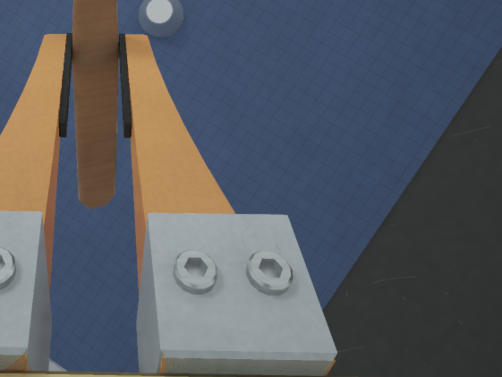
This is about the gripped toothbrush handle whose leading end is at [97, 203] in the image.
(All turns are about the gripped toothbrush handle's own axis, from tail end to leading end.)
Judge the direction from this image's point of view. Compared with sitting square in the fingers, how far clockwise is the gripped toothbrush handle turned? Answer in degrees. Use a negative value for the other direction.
-18

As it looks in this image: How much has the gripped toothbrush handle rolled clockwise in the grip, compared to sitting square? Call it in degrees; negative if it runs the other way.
-18

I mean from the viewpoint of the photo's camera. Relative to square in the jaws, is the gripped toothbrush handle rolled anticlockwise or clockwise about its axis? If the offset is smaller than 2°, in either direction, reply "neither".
anticlockwise
